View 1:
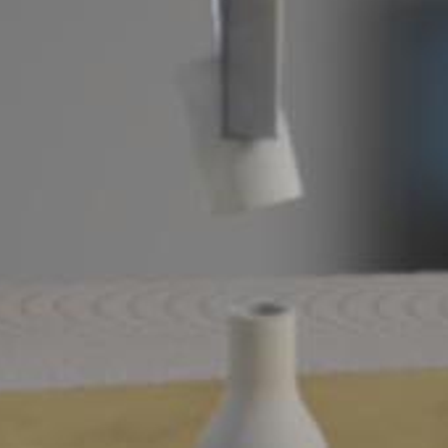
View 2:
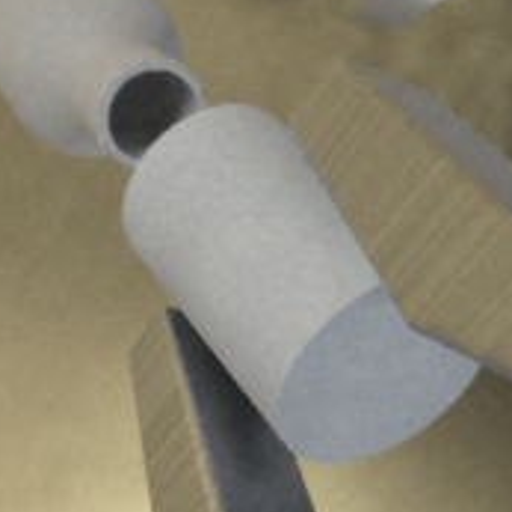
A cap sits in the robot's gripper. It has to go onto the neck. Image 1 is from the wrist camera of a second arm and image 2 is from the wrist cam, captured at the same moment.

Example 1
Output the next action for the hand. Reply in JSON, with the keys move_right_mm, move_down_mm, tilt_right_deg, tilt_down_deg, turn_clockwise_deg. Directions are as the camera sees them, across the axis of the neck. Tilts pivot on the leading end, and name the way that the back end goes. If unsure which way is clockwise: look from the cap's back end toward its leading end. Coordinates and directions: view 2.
{"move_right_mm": 0.1, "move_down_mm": -3.0, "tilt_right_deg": -10, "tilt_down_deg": -11, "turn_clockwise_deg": 0}

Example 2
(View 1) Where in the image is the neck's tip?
(261, 309)

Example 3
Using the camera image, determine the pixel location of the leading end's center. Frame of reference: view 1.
(255, 204)

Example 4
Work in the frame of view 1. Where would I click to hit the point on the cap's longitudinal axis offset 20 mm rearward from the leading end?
(232, 112)

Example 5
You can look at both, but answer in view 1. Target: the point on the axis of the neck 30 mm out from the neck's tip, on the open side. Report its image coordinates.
(261, 172)

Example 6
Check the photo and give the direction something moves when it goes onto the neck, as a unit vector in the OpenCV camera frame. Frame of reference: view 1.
[-0.04, 0.97, 0.25]

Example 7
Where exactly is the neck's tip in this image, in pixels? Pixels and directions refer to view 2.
(152, 115)

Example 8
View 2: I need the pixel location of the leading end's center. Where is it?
(208, 191)

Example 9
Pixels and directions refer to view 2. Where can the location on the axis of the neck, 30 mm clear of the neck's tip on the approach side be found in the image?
(236, 185)

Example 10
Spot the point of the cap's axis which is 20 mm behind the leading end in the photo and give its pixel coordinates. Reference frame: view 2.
(309, 293)

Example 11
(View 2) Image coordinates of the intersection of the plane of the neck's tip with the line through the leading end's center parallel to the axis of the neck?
(150, 138)

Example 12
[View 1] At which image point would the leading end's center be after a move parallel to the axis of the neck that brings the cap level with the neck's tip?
(255, 306)

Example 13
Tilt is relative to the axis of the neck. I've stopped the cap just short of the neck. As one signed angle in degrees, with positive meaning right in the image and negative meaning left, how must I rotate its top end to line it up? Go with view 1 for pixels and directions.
14°

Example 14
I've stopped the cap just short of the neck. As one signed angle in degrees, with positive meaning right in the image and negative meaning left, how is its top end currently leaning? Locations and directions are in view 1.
-14°

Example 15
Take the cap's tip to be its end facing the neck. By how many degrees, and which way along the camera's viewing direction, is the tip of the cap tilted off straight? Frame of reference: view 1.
5° toward the camera

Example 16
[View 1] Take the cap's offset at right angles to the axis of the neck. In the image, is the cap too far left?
Yes

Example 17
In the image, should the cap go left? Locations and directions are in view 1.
No
